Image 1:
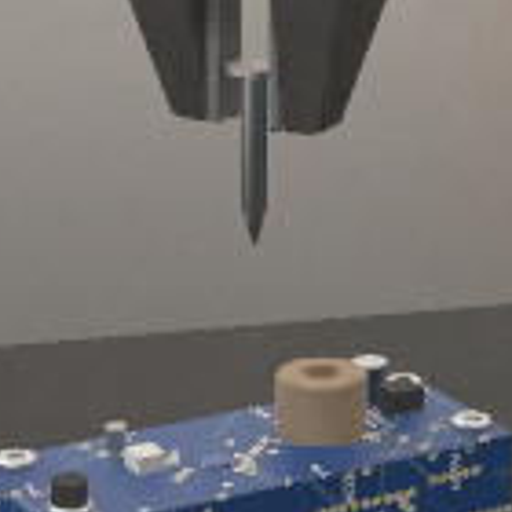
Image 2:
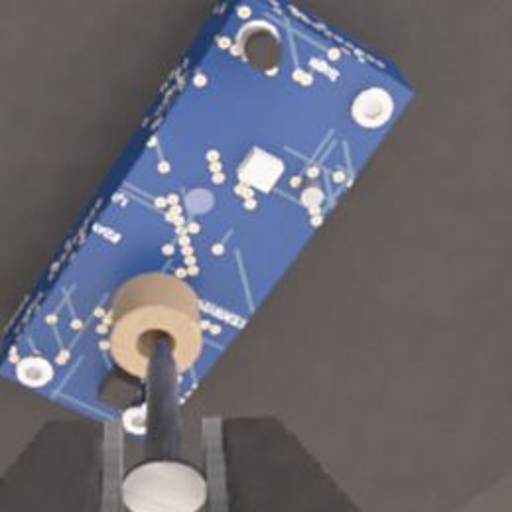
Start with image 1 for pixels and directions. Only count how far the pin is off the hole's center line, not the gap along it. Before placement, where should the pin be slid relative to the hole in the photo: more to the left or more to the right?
It should be slid more to the right.
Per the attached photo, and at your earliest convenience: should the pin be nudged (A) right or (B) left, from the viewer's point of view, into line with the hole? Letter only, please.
A
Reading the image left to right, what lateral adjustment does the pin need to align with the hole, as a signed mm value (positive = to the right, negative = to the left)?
+11 mm
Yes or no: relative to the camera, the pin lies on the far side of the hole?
No
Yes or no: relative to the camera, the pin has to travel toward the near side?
No
